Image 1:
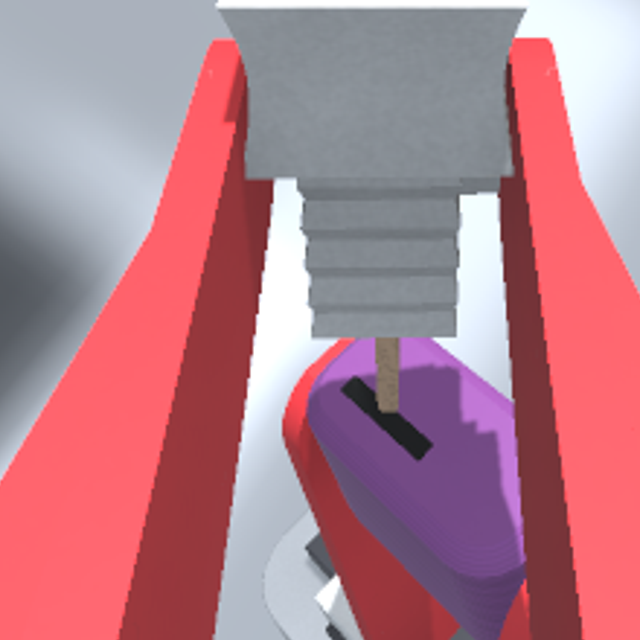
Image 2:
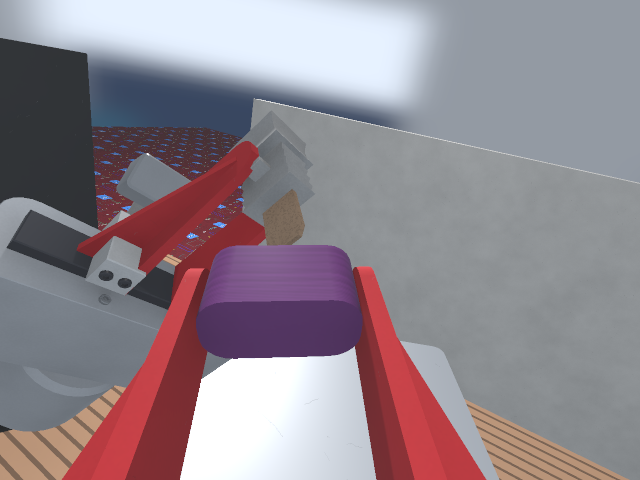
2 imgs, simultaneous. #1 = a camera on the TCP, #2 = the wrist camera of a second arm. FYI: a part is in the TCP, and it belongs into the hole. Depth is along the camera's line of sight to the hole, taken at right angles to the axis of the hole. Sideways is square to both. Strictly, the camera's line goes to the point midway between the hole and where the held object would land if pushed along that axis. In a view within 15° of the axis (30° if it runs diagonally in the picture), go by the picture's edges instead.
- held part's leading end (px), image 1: [390, 367]
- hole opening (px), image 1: [385, 416]
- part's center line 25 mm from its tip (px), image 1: [386, 229]
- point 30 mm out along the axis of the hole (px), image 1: [325, 271]
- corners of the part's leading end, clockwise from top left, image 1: [384, 327], [398, 327], [396, 411], [381, 411]
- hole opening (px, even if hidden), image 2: [302, 274]
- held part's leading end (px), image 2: [287, 245]
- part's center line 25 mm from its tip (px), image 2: [278, 200]
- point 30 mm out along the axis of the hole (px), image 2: [300, 222]
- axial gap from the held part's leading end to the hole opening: 14 mm
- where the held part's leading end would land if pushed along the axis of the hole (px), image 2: [287, 272]
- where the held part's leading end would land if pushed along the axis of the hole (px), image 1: [414, 430]

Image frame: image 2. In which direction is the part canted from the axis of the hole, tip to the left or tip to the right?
right

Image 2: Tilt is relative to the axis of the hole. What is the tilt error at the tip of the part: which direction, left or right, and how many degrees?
Right, 8°

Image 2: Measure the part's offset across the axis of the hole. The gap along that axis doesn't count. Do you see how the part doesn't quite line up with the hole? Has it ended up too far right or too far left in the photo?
It's ended up too far left.

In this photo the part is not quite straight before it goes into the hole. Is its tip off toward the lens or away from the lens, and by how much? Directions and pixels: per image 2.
Away from the lens, 9°

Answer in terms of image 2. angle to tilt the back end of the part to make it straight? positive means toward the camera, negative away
-9°

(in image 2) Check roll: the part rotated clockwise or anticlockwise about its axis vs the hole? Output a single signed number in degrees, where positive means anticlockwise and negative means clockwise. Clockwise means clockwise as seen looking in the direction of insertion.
-43

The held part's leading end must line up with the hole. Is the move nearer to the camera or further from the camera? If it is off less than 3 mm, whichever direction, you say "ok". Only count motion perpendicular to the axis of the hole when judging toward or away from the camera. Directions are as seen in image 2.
ok

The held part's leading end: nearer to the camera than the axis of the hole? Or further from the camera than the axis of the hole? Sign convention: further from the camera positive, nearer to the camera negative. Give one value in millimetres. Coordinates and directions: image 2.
-1

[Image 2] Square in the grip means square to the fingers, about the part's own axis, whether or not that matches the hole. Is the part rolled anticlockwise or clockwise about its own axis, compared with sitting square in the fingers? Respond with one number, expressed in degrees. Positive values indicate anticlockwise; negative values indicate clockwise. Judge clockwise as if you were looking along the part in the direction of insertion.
0
